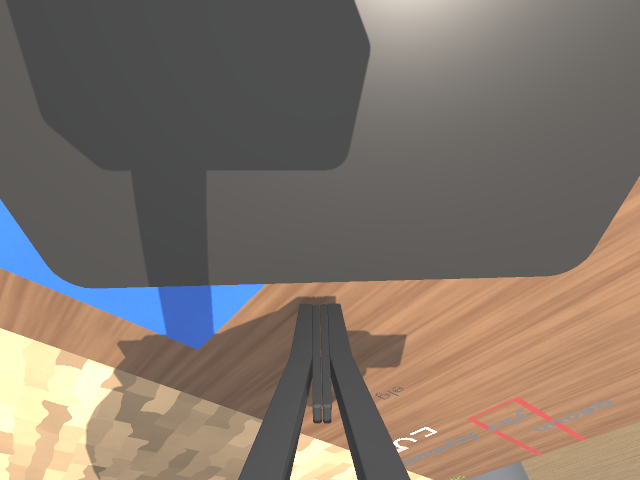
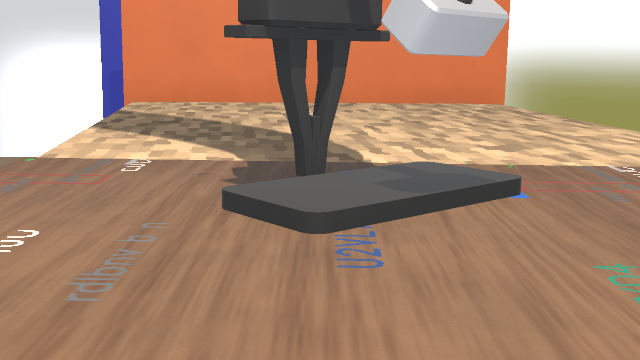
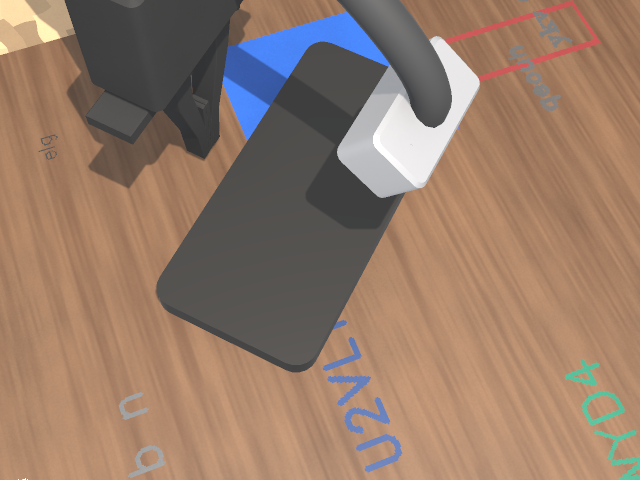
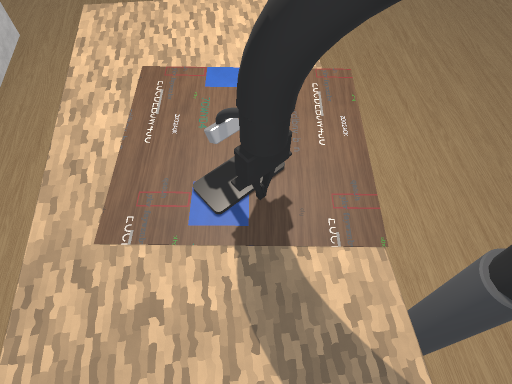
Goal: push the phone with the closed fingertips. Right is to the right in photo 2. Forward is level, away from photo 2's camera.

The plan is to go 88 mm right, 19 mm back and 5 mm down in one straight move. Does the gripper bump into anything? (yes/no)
yes
